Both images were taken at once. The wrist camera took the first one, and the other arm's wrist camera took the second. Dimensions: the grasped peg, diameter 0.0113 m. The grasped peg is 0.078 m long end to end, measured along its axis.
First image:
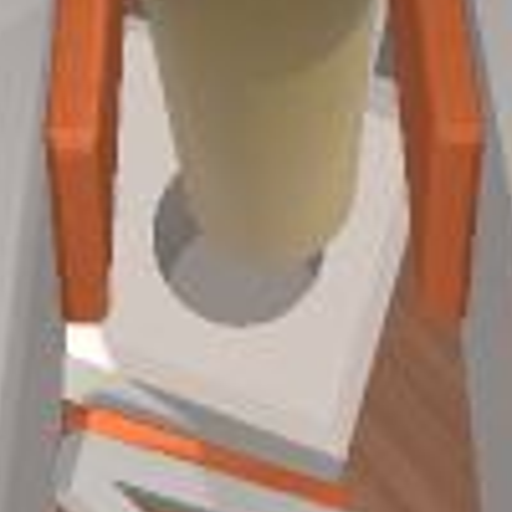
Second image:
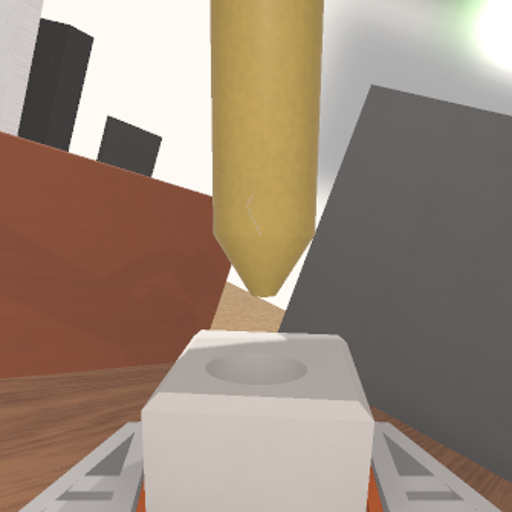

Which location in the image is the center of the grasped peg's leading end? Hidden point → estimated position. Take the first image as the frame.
(271, 200)

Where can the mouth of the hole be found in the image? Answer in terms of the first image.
(239, 233)

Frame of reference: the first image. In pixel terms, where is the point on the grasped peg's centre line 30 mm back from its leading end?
(264, 67)

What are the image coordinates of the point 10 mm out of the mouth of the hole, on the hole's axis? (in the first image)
(239, 198)

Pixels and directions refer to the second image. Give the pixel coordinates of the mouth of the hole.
(256, 367)

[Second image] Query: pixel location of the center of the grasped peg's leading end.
(263, 295)

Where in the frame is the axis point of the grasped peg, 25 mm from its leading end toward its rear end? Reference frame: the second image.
(266, 49)

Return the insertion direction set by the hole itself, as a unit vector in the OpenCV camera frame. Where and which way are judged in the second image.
[-0.02, 0.95, 0.30]

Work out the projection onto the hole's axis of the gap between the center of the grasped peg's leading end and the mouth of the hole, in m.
0.009 m

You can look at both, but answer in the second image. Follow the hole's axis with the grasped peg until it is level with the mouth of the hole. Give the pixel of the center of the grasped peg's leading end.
(261, 373)

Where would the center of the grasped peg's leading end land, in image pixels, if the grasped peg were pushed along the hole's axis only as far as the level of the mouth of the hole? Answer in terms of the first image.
(269, 233)

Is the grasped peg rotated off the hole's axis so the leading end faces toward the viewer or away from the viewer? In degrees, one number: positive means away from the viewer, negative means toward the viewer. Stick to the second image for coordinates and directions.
-1.2

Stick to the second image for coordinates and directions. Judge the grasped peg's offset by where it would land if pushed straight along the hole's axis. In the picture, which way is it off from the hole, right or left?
right

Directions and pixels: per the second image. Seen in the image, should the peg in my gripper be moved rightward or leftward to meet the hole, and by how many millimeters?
Leftward, 1 mm

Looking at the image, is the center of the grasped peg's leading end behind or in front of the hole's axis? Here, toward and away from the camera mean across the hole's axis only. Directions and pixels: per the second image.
In front

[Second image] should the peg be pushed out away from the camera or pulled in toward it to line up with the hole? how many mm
pushed out away from the camera, 2 mm
